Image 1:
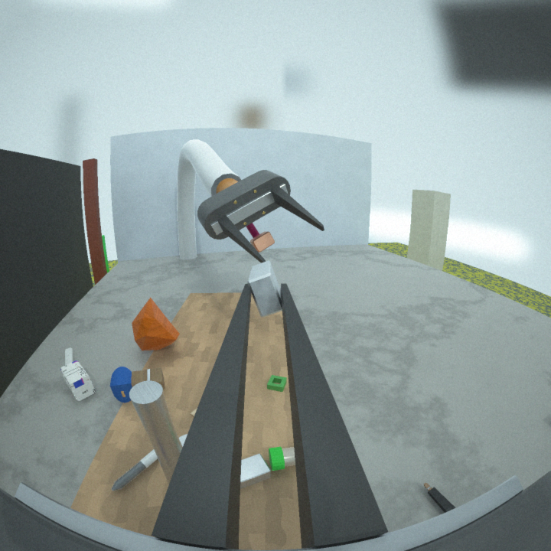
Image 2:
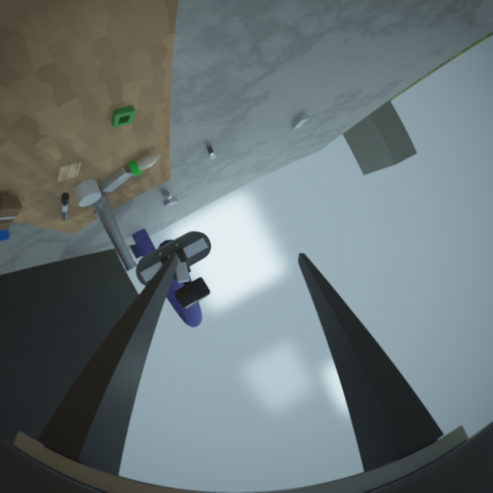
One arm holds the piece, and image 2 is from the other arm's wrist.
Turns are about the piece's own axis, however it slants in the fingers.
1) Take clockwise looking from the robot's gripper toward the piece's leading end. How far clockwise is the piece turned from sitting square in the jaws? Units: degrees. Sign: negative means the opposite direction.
-19.5
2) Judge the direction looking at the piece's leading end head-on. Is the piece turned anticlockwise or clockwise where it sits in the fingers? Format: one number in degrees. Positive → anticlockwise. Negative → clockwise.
-19.5
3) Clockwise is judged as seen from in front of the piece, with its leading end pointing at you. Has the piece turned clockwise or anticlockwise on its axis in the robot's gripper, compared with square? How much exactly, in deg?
clockwise, 19.5°
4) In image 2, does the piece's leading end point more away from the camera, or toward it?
toward
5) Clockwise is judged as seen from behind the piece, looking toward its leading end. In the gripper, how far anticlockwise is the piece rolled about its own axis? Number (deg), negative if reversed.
19.5
